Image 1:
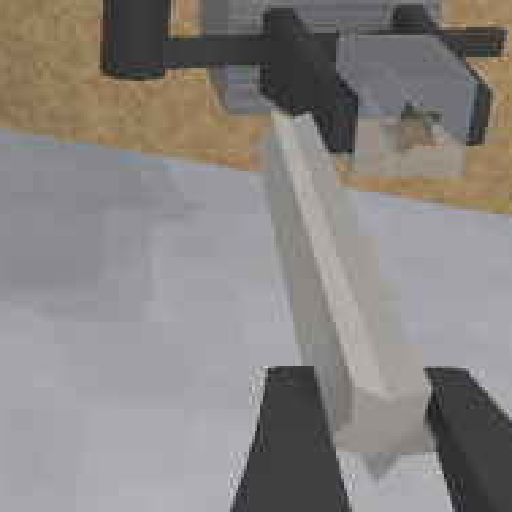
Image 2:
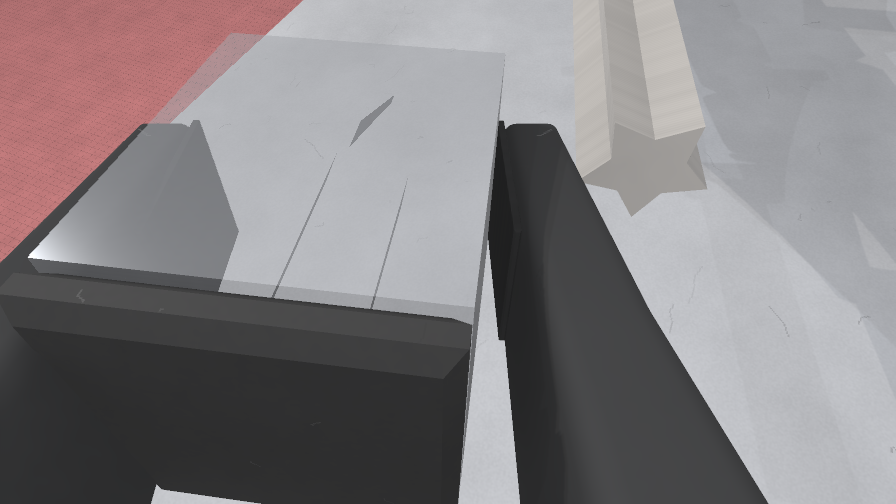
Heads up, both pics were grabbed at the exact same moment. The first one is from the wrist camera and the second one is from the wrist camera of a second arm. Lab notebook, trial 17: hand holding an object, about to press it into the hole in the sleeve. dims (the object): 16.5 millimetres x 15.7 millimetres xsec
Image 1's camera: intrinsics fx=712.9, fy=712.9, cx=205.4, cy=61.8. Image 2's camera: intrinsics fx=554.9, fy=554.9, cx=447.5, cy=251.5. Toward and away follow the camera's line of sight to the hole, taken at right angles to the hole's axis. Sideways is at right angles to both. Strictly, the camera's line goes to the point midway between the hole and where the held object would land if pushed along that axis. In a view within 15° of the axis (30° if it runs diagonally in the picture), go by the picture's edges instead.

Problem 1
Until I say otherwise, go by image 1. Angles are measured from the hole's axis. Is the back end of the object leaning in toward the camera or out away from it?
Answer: toward

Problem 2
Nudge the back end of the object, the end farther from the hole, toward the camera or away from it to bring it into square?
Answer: Away from it

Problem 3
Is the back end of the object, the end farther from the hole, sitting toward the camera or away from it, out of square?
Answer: Toward the camera

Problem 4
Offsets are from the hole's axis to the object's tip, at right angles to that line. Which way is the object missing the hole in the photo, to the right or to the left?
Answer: It's missing it to the left.

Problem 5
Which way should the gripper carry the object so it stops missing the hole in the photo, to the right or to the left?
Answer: It should carry it to the right.

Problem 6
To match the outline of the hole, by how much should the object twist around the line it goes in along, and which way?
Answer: Clockwise, 15°.

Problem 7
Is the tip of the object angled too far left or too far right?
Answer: Too far left

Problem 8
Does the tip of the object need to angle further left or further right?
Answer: Further right
